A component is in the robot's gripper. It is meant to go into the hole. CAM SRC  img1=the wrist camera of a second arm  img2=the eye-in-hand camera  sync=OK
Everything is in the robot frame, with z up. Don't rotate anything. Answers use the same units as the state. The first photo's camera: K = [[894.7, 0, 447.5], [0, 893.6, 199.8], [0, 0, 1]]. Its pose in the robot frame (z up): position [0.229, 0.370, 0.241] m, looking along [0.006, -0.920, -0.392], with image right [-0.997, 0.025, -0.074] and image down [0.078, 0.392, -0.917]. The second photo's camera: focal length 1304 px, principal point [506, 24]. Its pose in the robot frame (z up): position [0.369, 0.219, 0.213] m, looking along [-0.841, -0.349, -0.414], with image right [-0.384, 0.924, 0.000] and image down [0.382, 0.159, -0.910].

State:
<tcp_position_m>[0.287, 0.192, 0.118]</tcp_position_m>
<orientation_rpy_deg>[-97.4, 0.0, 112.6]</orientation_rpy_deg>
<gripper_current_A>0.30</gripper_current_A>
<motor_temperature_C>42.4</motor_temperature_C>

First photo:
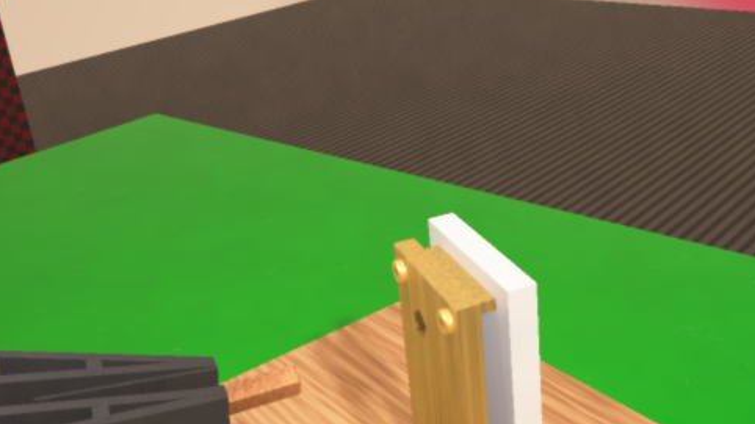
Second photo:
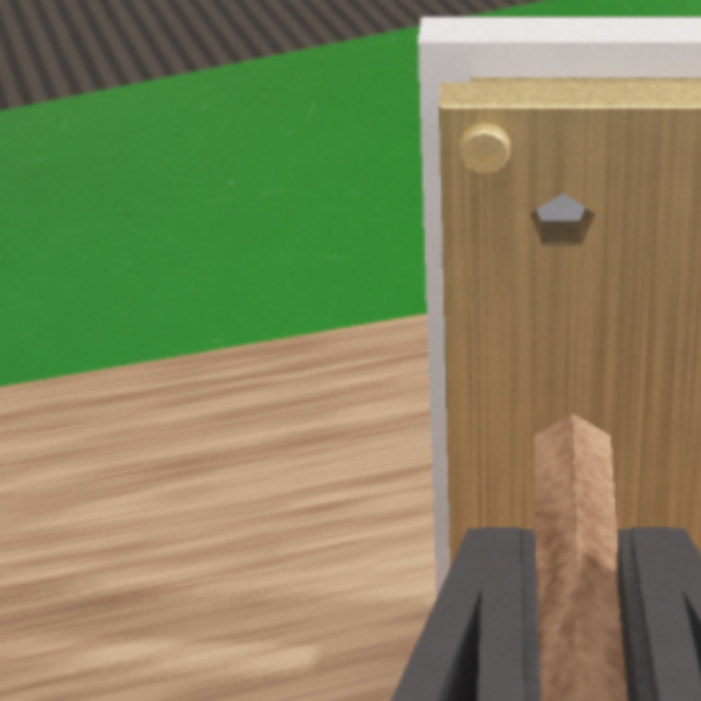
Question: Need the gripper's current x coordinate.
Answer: 0.287 m
